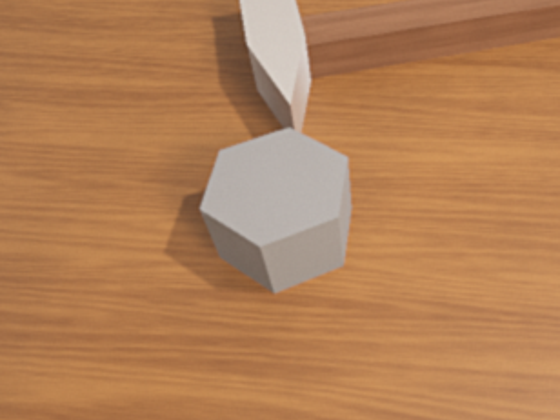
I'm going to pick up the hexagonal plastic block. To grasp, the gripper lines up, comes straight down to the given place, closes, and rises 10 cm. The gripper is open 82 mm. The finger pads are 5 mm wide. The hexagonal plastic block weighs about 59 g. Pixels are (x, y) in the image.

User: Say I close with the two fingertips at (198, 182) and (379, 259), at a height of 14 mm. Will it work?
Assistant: Yes
